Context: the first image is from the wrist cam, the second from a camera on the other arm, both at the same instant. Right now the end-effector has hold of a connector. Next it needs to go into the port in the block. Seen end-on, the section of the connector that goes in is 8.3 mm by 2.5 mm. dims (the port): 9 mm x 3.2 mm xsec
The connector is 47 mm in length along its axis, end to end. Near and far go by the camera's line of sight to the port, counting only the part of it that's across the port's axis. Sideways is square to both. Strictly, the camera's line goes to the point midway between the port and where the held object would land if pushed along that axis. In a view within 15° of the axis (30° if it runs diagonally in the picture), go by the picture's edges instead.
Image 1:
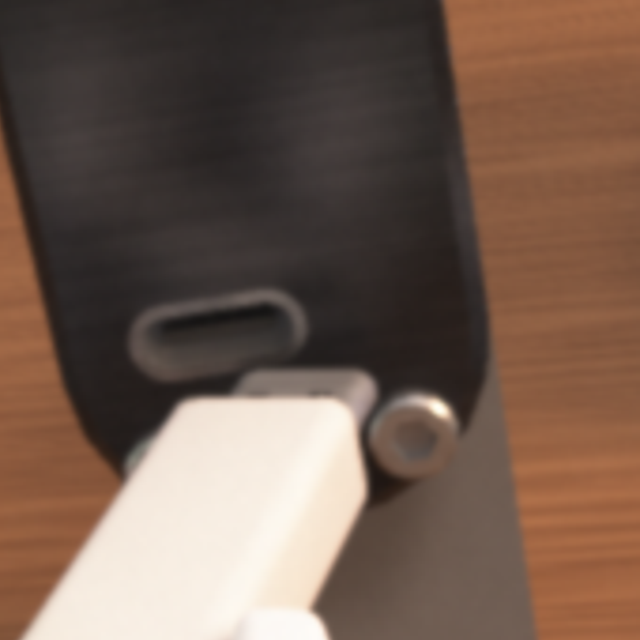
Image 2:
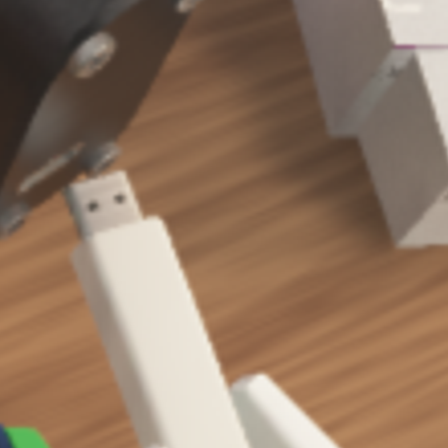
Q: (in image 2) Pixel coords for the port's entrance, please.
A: (49, 168)

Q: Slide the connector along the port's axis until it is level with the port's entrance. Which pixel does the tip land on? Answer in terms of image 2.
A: (74, 158)

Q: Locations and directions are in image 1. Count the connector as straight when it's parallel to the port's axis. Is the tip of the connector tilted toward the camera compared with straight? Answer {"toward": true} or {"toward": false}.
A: {"toward": true}

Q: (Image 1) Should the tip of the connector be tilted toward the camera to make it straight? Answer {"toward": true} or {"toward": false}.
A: {"toward": false}

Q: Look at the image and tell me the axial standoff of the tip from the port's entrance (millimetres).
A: 3.4 mm

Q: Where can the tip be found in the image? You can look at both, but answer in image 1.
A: (308, 388)

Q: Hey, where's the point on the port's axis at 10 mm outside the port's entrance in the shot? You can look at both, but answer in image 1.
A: (209, 397)

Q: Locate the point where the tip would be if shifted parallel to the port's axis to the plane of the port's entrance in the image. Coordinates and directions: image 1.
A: (309, 367)

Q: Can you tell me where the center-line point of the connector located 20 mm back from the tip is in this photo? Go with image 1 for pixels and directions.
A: (196, 581)

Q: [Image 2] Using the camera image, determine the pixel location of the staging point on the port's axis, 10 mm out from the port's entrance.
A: (104, 233)

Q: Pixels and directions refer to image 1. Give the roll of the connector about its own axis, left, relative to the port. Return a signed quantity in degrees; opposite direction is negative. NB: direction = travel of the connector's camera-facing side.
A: -1

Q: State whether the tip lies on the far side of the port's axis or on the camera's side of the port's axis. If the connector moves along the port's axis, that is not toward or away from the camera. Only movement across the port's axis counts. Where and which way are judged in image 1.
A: Far side

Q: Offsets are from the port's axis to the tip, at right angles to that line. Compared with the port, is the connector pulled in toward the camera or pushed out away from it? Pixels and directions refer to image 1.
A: Pushed out

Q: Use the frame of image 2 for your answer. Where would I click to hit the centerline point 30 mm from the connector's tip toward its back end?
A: (184, 420)

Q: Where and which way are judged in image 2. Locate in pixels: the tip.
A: (92, 180)

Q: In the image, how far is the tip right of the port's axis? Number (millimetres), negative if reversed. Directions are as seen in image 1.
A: 5.5

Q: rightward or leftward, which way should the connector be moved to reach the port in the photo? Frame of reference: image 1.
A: leftward

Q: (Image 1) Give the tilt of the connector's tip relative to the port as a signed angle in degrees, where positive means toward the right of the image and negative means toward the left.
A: +15°

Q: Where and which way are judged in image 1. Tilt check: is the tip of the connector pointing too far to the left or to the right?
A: right

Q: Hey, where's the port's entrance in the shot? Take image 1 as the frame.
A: (217, 335)

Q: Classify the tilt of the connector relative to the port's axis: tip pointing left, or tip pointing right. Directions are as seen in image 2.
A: Right
